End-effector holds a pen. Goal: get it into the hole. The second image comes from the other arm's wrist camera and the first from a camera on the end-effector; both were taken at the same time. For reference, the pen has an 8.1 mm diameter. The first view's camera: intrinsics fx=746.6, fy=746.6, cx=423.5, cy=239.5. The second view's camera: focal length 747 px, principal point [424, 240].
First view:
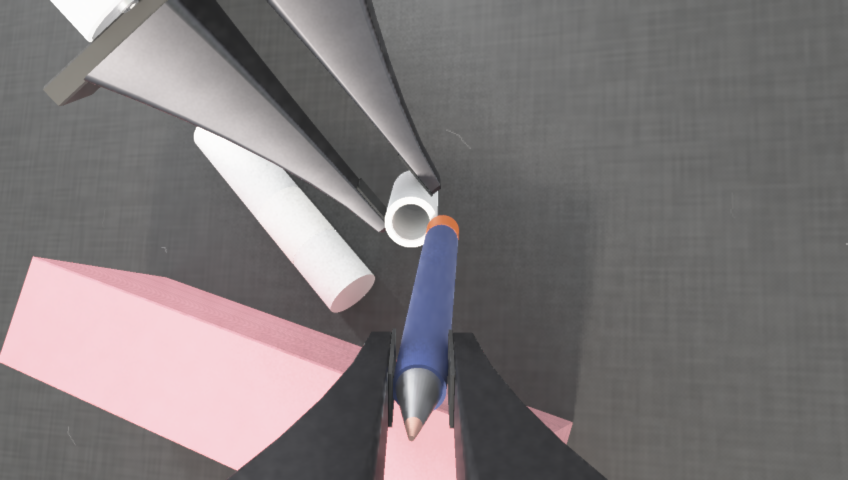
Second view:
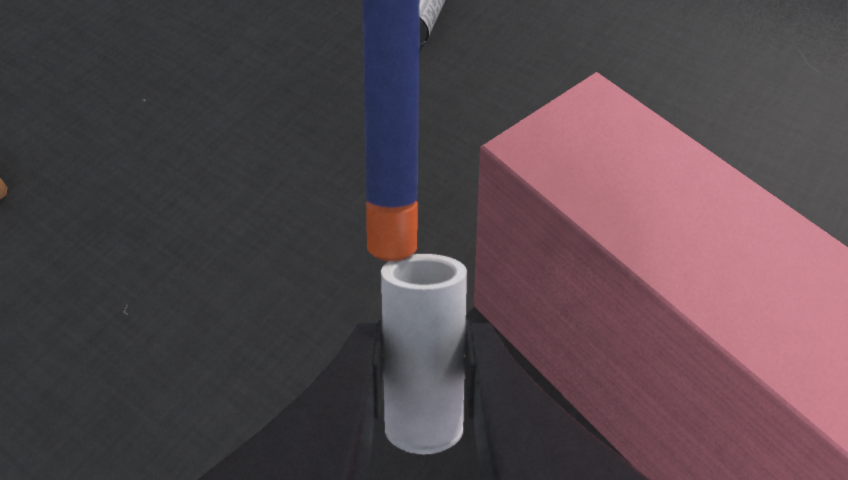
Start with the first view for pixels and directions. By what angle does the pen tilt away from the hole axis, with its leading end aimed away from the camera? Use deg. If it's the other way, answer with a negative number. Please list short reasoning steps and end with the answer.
If it were straight, the pen would be seen about 18° from end-on
It's seen about 16° from end-on
Its back end leans 18 - 16 = 2° nearer to the camera, so its leading end points further from the camera
So: +2
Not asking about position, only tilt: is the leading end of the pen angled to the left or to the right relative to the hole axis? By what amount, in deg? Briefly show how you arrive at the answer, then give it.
Leading end at [442, 229]
50 mm back along its center line: [431, 303]
If it were straight, that would be at [442, 311]
The difference has a component of 11.3 px to the left
At about 5.3 px/mm, that's 11.3 / 5.3 = 2.1 mm
Its back end leans asin(2.1 / 50) = 2° that way, so its leading end points to the right
So: right, 2°
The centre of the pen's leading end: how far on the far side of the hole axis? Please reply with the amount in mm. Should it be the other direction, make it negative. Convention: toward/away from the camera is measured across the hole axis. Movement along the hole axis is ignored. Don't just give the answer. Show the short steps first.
The first view: leading end at [442, 229], hole at [411, 222]
The second view: leading end at [392, 252], hole at [424, 270]
Let g be the gap along the axis, d the offset away from the first view's camera, and s the offset to the right in the first view
s ≈ 8.2 mm
In the first view it looks 0.7 mm out along the axis: 0.3 g + 0.95 d - 0.07 s = 0.7
In the second view it looks 2.9 mm out along the axis: 0.91 g + 0.3 d + 0.28 s = 2.9
Solving: g = 0.2 mm, d = 1.3 mm
So: +1.3
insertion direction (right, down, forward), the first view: [0.03, -0.32, 0.95]
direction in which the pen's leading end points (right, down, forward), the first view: [0.07, -0.29, 0.95]
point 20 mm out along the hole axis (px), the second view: [424, 144]
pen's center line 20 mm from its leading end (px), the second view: [391, 133]
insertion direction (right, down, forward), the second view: [0.00, 0.93, 0.37]
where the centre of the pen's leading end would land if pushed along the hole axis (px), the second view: [392, 254]
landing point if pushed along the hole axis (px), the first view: [442, 229]
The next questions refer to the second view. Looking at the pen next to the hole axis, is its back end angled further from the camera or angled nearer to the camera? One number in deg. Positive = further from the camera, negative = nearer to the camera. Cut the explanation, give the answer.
-3
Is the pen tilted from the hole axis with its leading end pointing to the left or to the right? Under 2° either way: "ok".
ok
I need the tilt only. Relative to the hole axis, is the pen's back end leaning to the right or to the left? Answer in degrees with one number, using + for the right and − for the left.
+1
